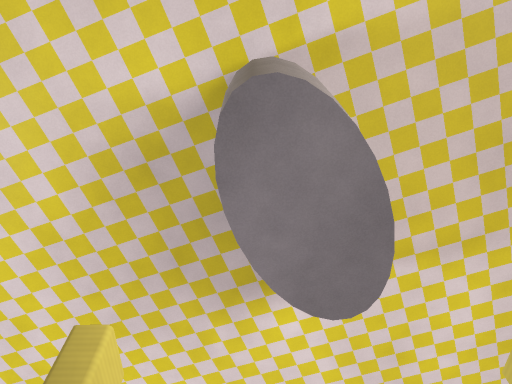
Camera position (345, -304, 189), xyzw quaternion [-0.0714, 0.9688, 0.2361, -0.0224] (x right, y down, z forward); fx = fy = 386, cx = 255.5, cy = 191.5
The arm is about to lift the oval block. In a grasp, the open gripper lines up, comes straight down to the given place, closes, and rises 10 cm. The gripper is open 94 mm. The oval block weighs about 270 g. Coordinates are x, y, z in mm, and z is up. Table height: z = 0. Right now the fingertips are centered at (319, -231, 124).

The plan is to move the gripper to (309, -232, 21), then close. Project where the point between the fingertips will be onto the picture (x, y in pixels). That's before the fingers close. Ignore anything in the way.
(305, 171)

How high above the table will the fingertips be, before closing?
21 mm

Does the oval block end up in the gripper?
Yes.
